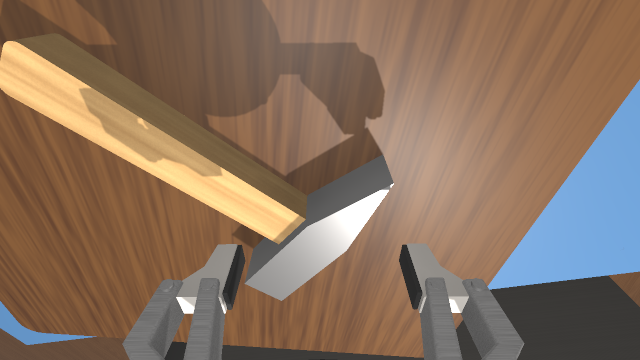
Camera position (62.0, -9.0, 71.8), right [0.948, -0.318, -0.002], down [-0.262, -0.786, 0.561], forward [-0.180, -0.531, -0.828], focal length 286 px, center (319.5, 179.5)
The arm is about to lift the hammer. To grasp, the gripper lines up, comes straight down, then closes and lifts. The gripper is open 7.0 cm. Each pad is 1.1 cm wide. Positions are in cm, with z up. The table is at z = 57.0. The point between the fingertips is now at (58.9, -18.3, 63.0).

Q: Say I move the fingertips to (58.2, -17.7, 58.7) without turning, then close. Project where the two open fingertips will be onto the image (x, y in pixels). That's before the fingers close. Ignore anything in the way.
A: (244, 188) and (368, 187)

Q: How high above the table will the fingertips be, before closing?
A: 1.7 cm

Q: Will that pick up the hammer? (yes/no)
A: no
